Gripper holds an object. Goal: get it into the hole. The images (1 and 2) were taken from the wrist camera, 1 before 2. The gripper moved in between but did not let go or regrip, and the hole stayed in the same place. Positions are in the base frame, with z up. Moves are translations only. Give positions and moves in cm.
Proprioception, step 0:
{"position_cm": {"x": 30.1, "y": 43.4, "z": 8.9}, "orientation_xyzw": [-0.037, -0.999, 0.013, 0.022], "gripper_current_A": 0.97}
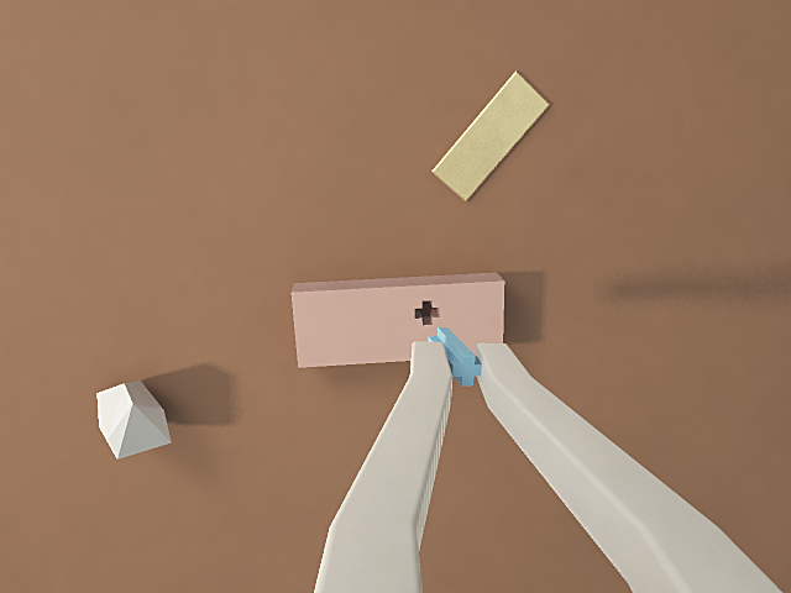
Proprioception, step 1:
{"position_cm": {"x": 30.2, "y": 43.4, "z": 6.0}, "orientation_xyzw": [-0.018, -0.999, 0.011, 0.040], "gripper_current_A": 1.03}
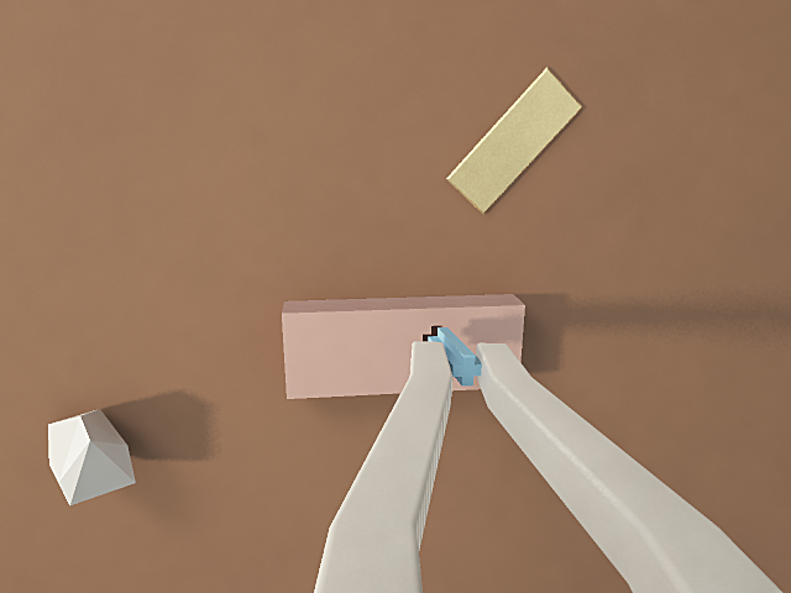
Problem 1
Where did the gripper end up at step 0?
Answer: {"x": 30.1, "y": 43.4, "z": 8.9}
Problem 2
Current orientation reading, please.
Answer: [-0.018, -0.999, 0.011, 0.040]
